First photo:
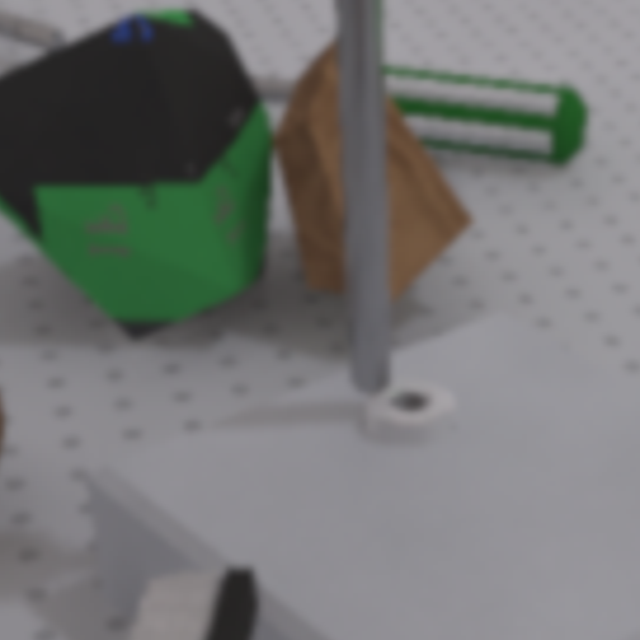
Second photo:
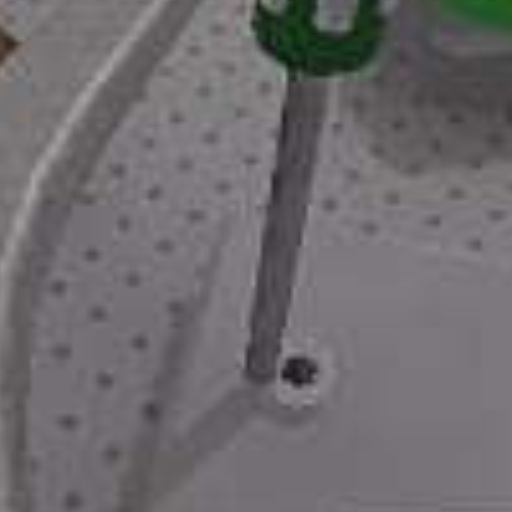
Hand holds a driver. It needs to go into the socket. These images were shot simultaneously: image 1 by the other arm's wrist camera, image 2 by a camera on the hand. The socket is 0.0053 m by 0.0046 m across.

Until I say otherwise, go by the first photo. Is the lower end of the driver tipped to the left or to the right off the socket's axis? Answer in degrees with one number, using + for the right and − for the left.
1
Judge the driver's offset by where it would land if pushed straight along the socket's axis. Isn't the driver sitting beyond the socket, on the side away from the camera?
Yes
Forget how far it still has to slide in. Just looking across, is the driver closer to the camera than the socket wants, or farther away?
farther away
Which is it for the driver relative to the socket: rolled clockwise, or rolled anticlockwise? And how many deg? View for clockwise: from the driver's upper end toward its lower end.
Can't tell exactly from this view: probably between 19° clockwise and 16° anticlockwise. I'd look again from closer, or from another side.
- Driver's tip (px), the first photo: (370, 385)
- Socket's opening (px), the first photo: (409, 399)
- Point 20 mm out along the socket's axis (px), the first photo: (411, 247)
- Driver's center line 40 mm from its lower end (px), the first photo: (360, 61)
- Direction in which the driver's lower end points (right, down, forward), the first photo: [-0.03, 0.78, 0.63]
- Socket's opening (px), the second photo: (299, 370)
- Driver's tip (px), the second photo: (259, 372)
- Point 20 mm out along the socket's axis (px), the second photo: (319, 271)
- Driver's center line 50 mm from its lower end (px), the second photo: (304, 107)
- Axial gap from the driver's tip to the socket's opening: 0.2 mm
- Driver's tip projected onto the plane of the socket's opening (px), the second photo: (259, 373)
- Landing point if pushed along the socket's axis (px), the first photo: (370, 386)
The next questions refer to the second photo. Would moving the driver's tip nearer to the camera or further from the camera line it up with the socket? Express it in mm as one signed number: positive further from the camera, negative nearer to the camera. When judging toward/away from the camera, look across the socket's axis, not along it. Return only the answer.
1.6
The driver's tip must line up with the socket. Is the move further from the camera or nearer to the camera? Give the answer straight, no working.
Further
